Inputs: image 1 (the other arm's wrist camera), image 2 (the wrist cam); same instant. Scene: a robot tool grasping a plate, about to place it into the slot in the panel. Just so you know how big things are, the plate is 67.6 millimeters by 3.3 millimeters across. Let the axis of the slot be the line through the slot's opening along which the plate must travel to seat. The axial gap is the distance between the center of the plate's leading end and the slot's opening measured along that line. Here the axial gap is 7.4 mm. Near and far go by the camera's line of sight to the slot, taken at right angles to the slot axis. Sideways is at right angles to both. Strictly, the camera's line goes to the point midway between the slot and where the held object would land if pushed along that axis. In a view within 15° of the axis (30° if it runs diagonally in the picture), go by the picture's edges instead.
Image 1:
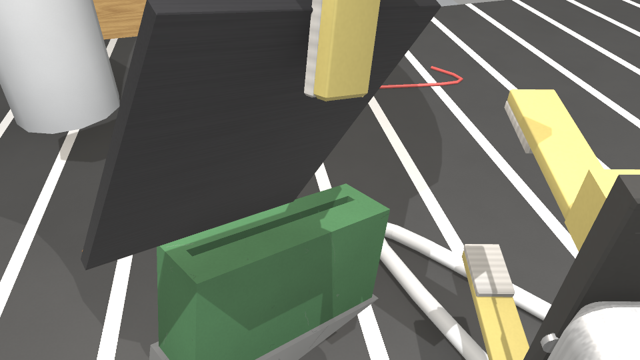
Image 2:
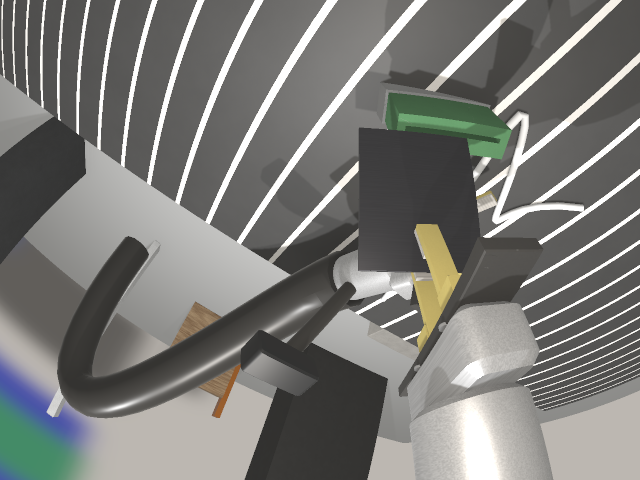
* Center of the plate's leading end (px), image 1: (201, 226)
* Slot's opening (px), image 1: (280, 222)
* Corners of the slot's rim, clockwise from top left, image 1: (186, 250), (348, 195), (355, 199), (192, 256)
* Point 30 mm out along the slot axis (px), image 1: (288, 139)
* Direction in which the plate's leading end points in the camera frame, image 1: [-0.44, 0.56, 0.70]
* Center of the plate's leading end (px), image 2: (414, 133)
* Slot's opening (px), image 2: (455, 134)
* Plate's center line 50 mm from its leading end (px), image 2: (421, 212)
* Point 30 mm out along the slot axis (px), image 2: (472, 158)
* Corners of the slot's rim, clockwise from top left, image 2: (405, 125), (500, 139), (499, 143), (404, 130)
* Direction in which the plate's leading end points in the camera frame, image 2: [0.04, -0.97, 0.24]
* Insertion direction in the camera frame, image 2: [0.04, -0.71, 0.70]
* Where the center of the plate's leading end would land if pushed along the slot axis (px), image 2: (412, 128)
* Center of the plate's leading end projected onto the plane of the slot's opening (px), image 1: (201, 247)
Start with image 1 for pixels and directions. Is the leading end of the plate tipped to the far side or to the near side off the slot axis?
Far side
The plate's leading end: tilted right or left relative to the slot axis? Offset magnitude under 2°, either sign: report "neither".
Left
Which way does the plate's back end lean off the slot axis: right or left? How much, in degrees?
Right, 17°
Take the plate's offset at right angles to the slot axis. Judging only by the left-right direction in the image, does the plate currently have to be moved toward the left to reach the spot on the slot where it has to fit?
No
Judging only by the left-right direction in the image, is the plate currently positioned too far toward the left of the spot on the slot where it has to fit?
Yes
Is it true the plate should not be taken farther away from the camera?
No
